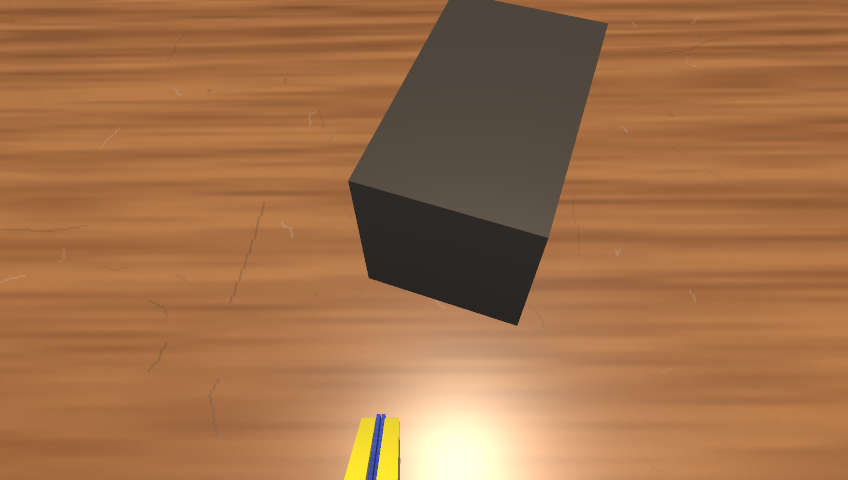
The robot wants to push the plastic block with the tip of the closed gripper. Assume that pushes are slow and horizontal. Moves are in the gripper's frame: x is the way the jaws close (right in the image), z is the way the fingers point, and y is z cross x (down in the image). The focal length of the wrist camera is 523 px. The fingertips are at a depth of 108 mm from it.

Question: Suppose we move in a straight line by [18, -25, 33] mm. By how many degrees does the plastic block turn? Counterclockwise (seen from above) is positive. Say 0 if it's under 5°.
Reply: 0

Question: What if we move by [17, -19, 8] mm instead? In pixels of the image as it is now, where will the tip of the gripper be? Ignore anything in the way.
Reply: [464, 332]

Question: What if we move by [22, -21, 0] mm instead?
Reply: [492, 347]

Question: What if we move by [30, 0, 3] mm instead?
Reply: [525, 422]
